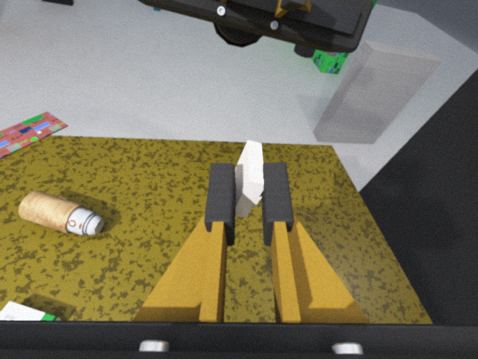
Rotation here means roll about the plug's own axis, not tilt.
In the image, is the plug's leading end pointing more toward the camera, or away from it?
Away
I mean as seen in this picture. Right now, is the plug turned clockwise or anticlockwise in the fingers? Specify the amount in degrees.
19.1 degrees clockwise
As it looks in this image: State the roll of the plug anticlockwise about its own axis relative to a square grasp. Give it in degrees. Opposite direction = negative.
-19.1
